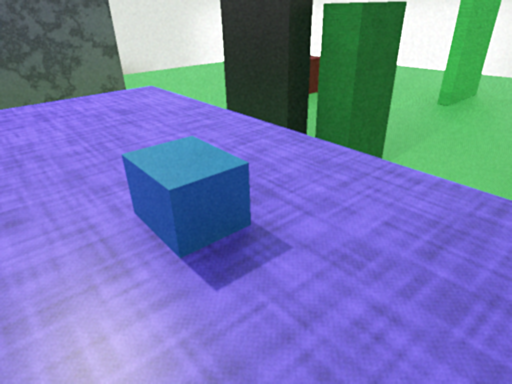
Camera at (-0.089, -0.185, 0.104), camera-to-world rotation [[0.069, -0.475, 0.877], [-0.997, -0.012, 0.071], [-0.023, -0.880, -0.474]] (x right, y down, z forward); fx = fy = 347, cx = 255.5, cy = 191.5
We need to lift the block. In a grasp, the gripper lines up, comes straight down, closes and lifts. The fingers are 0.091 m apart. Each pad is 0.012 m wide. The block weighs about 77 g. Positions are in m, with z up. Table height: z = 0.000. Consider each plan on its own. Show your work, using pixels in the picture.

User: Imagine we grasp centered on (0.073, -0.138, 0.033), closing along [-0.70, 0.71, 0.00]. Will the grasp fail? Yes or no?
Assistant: Open fingertips: (100, 191) and (256, 141)
Their height above the table: 0.033 m
Way in: clear.
The fingers overlap it by 0.004 m from their tips.
Width at the pads: 0.042 m
Once gripped, the pads press on it head-on.
Weight: about 77 g
Center of mass: (186, 189), 0.001 m horizontally from the middle of where it's gripped
The pads can hold that.
Answer: No

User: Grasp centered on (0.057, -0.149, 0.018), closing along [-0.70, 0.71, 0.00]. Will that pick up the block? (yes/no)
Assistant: Open fingertips: (117, 240) and (274, 176)
Their height above the table: 0.018 m
Way in: clear.
The fingers overlap it by 0.019 m from their tips.
Width at the pads: 0.042 m
Once gripped, the pads press on it head-on.
Weight: about 77 g
Center of mass: (186, 189), 0.020 m horizontally from the middle of where it's gripped
The pads can hold that.
Answer: yes

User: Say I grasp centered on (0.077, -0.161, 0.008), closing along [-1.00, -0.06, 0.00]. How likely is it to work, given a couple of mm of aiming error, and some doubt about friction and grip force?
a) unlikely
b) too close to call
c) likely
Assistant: Open fingertips: (231, 251) and (241, 167)
Their height above the table: 0.008 m
Way in: clear.
The fingers overlap it by 0.028 m from their tips.
They meet a corner or a slope.
That's too steep for friction to hold.
Answer: a
